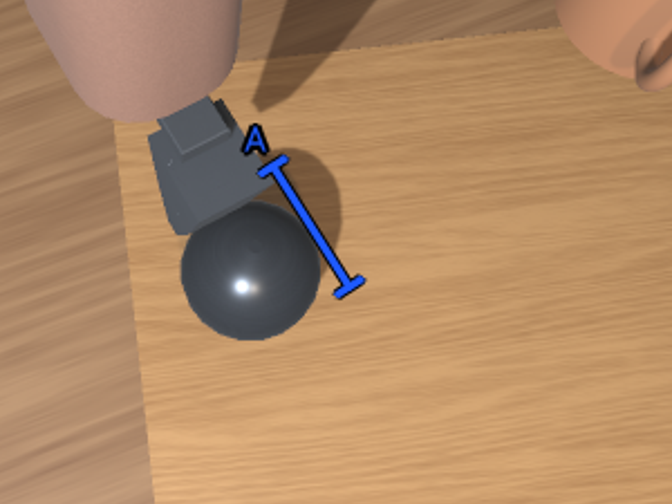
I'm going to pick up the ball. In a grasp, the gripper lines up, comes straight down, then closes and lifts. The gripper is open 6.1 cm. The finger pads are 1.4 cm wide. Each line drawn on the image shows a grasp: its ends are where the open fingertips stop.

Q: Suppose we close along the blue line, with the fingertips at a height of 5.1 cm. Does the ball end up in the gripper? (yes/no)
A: no
